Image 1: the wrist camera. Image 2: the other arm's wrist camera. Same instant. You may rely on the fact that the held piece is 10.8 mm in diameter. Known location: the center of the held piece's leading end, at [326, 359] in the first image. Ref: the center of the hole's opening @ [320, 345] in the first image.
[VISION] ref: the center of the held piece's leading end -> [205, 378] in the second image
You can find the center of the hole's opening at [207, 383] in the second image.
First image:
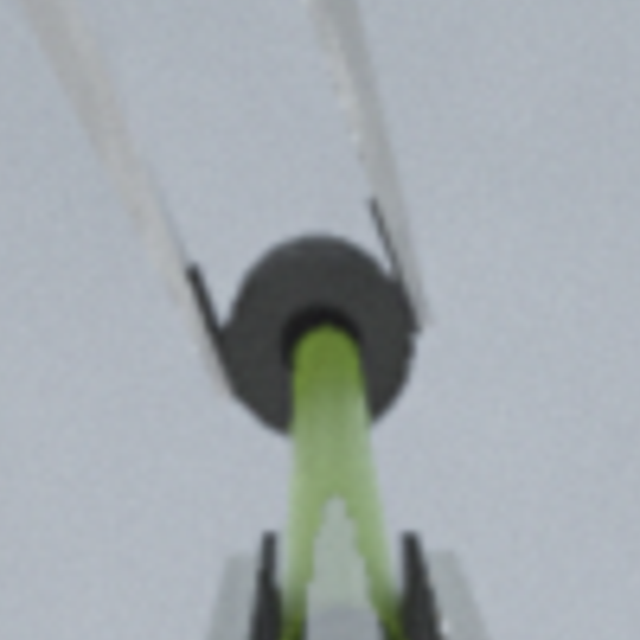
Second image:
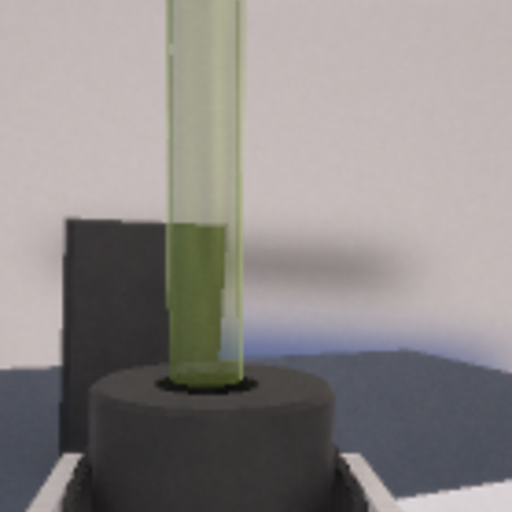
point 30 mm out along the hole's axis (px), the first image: [321, 375]
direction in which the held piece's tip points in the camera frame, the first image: [0.00, -0.18, 0.98]
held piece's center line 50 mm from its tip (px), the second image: [205, 21]
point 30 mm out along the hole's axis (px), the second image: [207, 171]
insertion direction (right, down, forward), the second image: [0.00, 0.98, 0.18]
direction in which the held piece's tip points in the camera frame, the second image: [0.00, 0.98, 0.19]
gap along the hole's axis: 0.2 mm
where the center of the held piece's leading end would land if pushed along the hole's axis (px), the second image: [205, 379]
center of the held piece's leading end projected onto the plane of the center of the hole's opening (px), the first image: [326, 359]
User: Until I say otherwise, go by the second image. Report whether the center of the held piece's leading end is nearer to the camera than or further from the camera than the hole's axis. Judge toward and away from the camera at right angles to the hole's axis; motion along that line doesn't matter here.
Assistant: further
